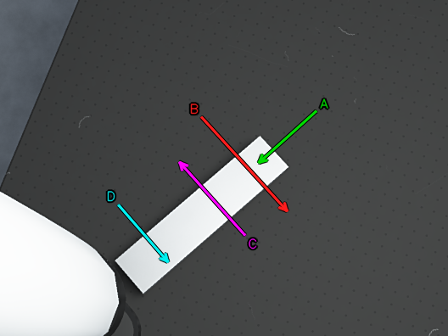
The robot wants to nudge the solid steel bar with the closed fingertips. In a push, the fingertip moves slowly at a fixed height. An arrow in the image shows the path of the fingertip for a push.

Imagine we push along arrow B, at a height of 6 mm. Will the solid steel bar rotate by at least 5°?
Yes
